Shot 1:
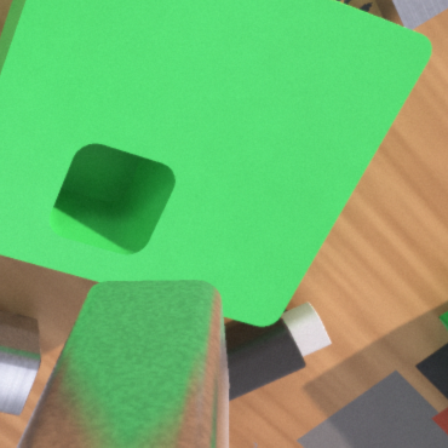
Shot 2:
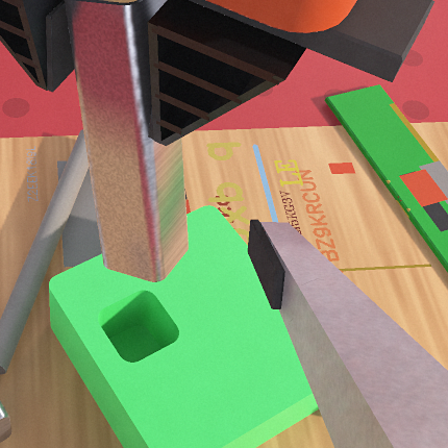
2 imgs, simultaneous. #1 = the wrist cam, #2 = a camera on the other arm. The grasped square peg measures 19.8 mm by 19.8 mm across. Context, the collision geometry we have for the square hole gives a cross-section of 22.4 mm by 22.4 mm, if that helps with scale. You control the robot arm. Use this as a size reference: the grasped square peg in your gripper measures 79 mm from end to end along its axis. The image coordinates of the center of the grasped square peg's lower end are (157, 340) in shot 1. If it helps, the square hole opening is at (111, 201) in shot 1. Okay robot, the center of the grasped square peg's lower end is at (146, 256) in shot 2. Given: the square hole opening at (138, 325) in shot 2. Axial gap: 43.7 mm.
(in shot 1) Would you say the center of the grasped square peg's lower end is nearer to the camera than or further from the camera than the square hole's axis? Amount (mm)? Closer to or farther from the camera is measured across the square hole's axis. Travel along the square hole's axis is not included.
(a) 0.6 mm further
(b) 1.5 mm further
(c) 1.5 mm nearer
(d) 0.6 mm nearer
b
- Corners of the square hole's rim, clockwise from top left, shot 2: (92, 313), (148, 286), (184, 336), (127, 367)
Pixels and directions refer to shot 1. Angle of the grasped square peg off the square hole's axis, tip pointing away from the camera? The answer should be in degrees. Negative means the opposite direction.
15
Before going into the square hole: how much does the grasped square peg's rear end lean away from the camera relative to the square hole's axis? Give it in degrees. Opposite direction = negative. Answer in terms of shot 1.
-15
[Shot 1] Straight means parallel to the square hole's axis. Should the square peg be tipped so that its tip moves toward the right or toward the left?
Its tip should move toward the left.
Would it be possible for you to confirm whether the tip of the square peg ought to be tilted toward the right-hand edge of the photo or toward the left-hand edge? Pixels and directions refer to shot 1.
It ought to be tilted toward the left-hand edge.
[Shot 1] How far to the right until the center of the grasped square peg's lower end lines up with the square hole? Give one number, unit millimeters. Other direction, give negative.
0.6
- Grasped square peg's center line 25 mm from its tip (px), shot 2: (138, 183)
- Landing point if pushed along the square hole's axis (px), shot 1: (111, 207)
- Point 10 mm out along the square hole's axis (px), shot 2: (140, 310)
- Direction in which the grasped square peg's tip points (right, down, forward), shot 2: [0.11, 0.81, 0.57]
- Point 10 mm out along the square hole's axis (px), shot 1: (120, 224)
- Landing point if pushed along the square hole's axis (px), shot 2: (135, 328)
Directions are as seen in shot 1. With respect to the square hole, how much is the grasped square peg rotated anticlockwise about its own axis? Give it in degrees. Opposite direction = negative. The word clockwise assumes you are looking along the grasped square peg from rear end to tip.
29
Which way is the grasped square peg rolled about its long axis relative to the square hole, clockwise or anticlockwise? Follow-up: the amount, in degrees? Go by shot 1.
29° anticlockwise
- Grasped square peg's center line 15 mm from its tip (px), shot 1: (145, 397)
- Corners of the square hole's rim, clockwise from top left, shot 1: (81, 137), (182, 169), (140, 259), (43, 231)
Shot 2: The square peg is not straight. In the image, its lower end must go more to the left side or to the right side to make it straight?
left
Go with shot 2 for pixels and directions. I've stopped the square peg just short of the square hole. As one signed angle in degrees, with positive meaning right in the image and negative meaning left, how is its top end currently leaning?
-12°
